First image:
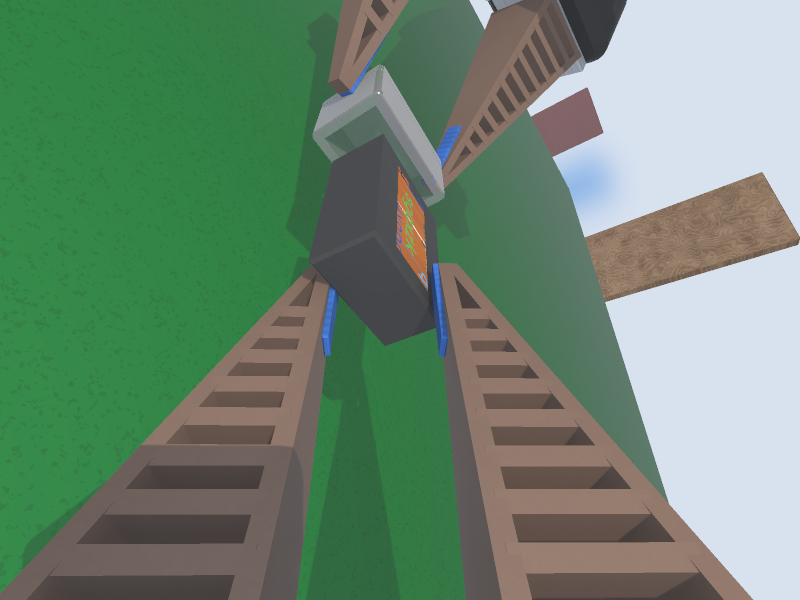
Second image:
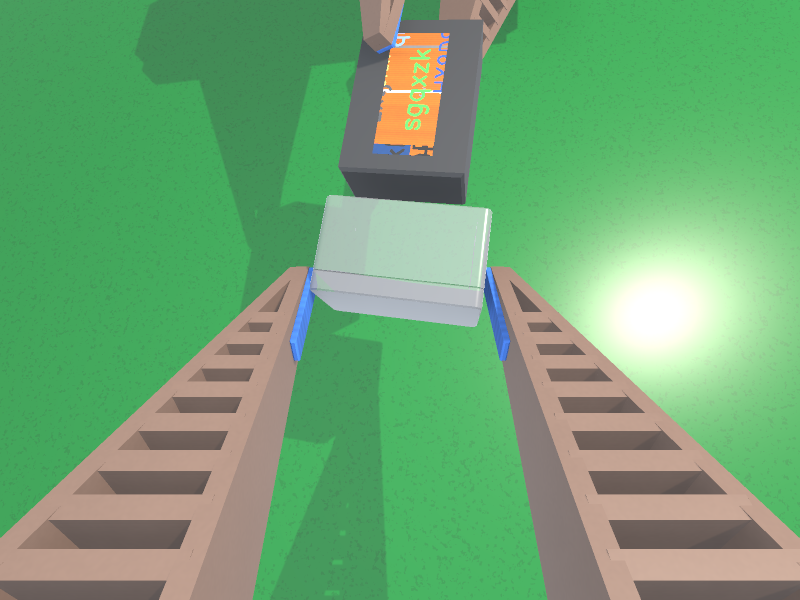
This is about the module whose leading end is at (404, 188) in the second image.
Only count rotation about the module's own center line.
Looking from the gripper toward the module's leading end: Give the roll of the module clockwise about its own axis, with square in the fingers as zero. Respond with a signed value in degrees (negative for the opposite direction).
-31
